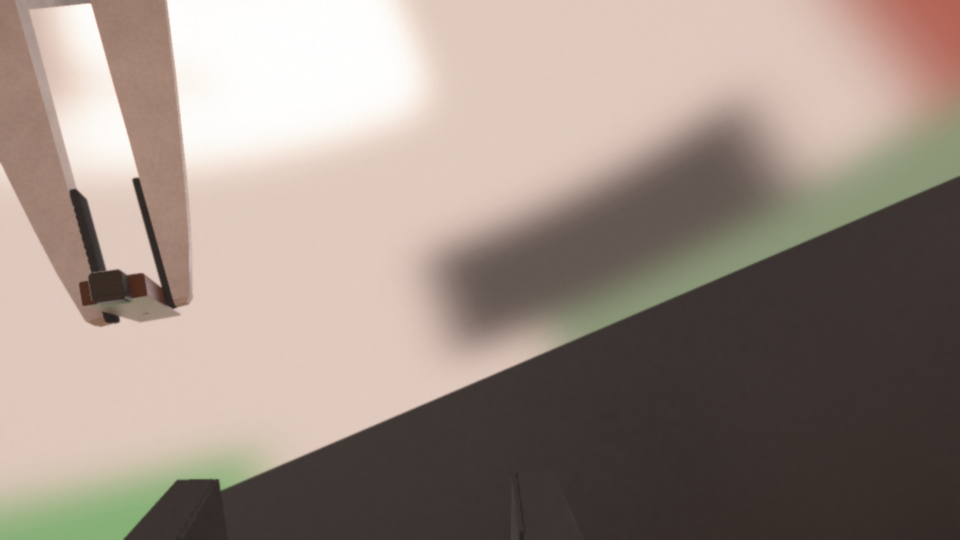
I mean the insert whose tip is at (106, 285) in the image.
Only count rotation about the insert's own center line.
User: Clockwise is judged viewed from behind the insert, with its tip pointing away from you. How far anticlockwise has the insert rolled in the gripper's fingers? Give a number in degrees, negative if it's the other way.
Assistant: +5
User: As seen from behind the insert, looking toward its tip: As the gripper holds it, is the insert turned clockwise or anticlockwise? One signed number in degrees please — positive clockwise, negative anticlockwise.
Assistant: -5
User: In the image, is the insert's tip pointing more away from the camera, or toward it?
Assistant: toward
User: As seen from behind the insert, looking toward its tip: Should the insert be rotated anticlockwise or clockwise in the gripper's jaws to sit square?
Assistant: clockwise
